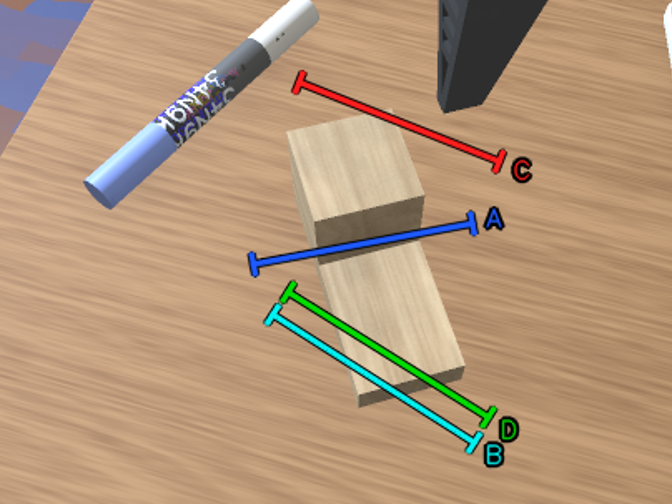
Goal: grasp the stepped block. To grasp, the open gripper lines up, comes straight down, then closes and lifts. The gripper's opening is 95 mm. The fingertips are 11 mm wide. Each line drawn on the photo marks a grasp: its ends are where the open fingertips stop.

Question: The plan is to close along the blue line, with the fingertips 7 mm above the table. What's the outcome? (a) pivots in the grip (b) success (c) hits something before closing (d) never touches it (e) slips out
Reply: b
